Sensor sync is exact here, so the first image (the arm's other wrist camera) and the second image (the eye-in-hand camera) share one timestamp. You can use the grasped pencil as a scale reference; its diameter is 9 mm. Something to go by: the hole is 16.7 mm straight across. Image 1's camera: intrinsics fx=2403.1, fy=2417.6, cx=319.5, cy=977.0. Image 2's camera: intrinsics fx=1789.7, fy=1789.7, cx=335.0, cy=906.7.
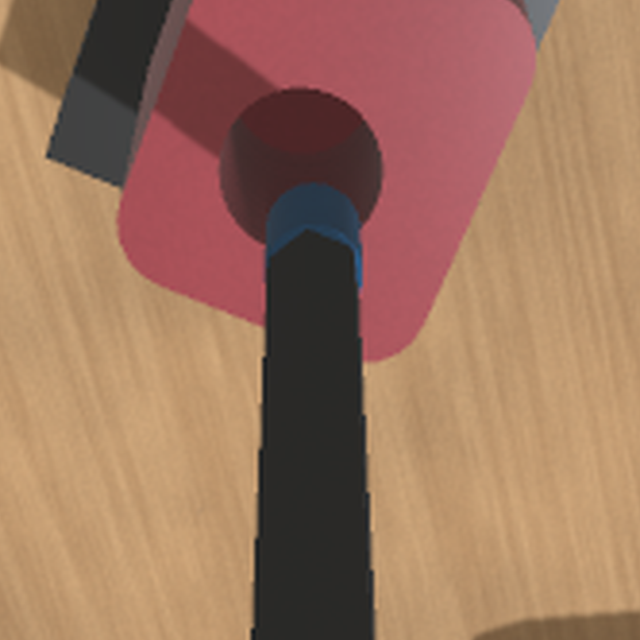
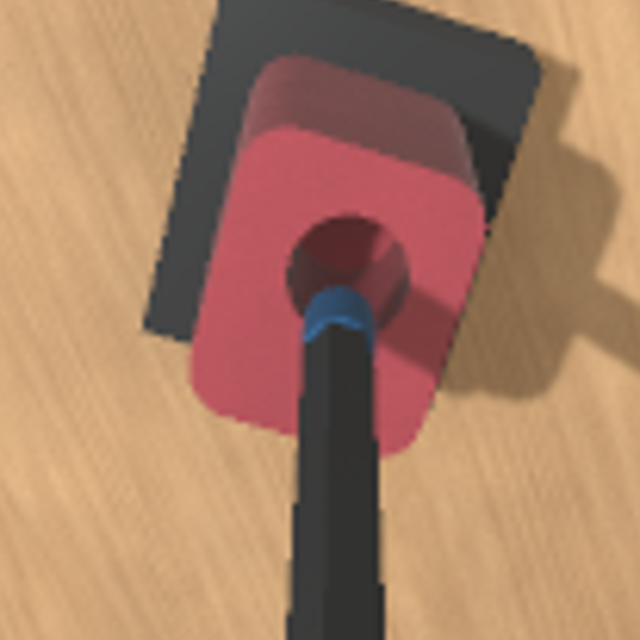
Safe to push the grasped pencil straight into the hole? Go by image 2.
Yes. It's lined up and straight, so slide it straight in.
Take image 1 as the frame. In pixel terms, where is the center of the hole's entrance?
(300, 172)
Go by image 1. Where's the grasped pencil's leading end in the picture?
(313, 227)
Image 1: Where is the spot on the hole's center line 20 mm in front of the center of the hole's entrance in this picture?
(299, 237)
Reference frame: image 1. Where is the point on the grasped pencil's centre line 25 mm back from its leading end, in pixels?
(313, 320)
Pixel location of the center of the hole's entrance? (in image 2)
(348, 279)
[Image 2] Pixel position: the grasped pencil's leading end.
(338, 320)
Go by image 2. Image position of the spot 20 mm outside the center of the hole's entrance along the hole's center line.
(349, 325)
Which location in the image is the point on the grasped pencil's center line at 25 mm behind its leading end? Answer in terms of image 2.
(338, 388)
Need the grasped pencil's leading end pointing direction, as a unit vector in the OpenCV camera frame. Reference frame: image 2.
[0.00, -0.58, 0.82]
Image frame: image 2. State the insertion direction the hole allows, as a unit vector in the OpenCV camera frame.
[0.00, -0.58, 0.82]
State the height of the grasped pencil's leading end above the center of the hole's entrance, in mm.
17.4
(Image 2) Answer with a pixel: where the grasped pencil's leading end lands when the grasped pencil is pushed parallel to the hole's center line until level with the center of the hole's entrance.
(338, 281)
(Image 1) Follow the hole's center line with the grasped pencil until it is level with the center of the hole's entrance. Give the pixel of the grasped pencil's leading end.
(313, 171)
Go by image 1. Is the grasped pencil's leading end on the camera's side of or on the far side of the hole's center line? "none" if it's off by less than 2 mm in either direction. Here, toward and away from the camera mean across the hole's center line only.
none
